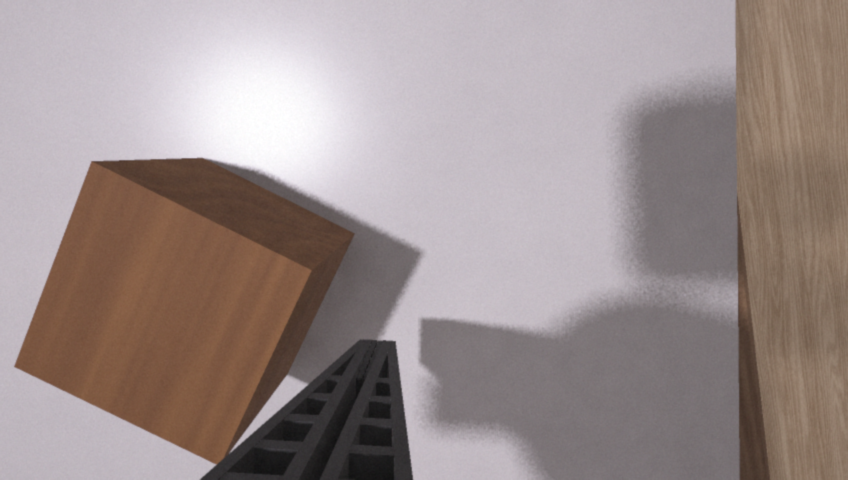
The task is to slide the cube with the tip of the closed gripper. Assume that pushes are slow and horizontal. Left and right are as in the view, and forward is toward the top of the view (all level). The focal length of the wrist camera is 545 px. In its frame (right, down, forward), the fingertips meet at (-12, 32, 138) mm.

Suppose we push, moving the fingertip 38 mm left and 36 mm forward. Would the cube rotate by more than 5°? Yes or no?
Yes

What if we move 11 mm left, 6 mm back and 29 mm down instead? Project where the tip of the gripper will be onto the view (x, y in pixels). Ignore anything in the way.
(353, 348)
